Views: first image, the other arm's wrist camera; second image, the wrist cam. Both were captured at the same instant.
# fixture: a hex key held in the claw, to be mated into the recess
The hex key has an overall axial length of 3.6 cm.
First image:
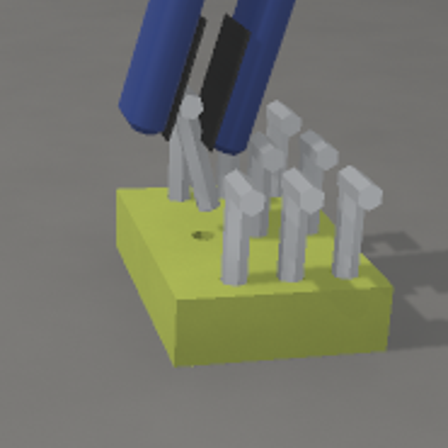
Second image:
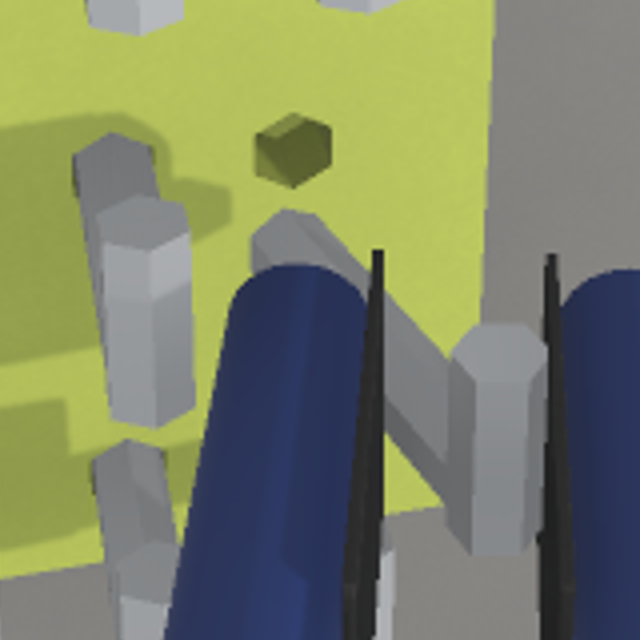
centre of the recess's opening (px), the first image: [204, 235]
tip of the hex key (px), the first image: [209, 207]
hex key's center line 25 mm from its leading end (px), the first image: [187, 122]
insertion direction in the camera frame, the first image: [-0.04, 0.92, 0.40]
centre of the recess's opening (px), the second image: [292, 151]
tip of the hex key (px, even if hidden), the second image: [281, 240]
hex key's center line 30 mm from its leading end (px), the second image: [477, 465]
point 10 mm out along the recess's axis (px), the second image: [316, 218]
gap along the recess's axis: 6.5 mm
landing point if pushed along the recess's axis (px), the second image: [267, 195]
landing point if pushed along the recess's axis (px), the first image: [208, 229]
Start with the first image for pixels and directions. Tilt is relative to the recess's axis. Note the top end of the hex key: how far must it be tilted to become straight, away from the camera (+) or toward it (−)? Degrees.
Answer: 4°
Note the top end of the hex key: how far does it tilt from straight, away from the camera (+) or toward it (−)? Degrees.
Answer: -4°
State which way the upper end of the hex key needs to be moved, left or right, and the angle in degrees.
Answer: Right, 16 degrees
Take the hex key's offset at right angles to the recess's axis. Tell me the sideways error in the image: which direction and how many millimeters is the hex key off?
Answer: Right, 1.0 mm
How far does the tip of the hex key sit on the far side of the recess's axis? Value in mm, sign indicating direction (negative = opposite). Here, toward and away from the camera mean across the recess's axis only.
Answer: 4.5
